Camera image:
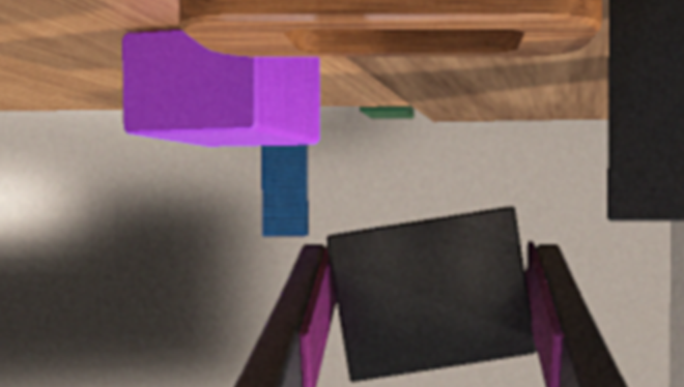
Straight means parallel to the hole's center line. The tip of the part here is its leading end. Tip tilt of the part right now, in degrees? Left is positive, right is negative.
+9°

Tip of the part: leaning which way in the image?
Left

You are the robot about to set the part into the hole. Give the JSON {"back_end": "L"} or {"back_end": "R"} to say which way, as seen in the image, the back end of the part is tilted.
{"back_end": "R"}

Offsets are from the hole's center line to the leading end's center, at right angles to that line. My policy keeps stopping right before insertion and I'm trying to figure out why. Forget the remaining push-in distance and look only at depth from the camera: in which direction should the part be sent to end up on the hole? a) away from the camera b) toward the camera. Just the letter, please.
b

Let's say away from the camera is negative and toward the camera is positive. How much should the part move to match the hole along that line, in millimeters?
+4.5 mm

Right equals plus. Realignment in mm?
-2.8 mm
